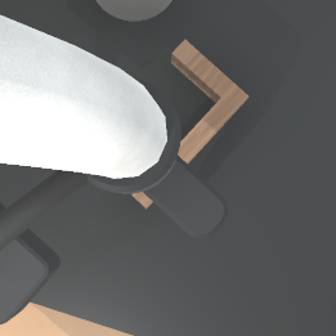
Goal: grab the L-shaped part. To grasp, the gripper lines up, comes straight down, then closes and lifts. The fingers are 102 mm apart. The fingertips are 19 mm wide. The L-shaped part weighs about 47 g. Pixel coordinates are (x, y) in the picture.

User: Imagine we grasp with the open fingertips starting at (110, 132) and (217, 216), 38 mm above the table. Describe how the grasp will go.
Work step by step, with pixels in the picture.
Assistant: Way in: clear.
Between the pads: nothing. They close 8 mm short of it.
Answer: The fingers miss it, and close on air.
